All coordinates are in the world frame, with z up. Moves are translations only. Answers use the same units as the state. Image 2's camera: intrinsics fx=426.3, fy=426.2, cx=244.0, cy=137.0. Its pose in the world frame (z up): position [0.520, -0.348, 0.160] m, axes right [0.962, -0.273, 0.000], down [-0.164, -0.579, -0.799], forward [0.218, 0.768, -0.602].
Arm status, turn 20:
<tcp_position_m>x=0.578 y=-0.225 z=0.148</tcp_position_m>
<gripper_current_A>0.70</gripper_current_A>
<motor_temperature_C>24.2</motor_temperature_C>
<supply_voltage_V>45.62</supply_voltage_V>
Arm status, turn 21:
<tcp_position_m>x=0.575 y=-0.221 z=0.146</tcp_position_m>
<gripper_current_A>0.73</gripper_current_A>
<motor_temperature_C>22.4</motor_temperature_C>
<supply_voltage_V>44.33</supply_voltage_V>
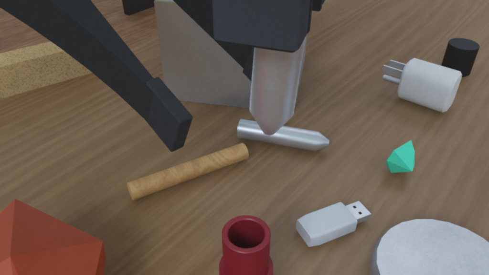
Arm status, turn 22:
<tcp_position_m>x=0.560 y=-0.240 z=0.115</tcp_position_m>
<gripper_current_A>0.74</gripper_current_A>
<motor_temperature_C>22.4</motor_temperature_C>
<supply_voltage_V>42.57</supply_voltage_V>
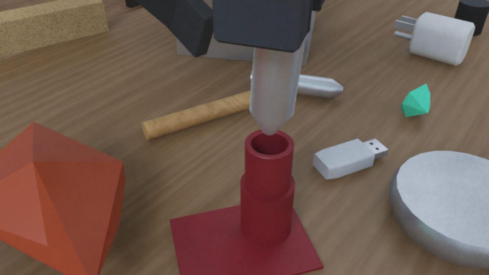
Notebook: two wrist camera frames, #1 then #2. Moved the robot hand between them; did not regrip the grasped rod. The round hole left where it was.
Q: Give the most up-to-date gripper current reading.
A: 0.74 A
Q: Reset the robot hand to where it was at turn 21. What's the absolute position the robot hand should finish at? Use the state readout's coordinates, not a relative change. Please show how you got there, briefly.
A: Now at x=0.560 y=-0.240 z=0.115
Move by x=0.015 y=0.019 z=0.031
x: 0.560 + 0.015 = 0.575
y: -0.240 + 0.019 = -0.221
z: 0.115 + 0.031 = 0.146
So: x=0.575 y=-0.221 z=0.146
